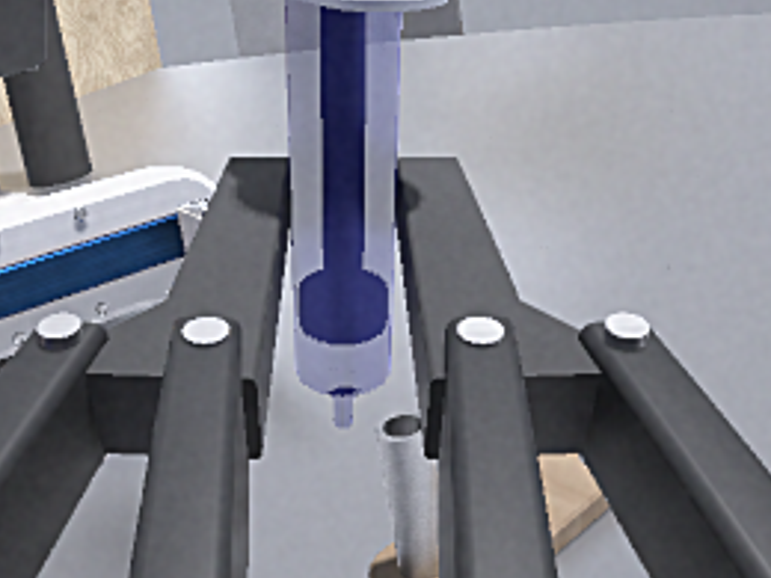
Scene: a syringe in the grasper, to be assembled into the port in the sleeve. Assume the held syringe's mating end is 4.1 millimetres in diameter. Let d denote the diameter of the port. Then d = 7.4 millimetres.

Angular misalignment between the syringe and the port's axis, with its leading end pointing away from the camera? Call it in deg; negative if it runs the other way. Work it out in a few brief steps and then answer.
If it were straight, the syringe would be seen about 58° from end-on
It's seen about 49° from end-on
Its rear end leans 58 - 49 = 9° towards the camera, so its leading end points away from the camera
Answer: +9
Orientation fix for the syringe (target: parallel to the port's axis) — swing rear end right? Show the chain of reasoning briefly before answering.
Leading end at [343, 423]
50 mm back along its center line: [343, 169]
If it were straight, that would be at [295, 158]
The difference has a component of 46.0 px right
At about 6.42 px/mm, that's 46.0 / 6.42 = 7.2 mm
Its rear end leans asin(7.2 / 50) = 8° that way, so its leading end points left
Answer: no
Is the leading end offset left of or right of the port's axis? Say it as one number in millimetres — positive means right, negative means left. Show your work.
Leading end at [343, 423], port at [402, 426]
Gap along the axis ≈ 2.1 mm
Pushed straight in, it lands at [344, 432]
Its miss has a component of 58.0 px left
Scale that way ≈ 5.5 px/mm
Offset = 58.0 / 5.5 = 10.5 mm
Answer: -10.5
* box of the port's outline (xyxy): [382, 414, 422, 437]
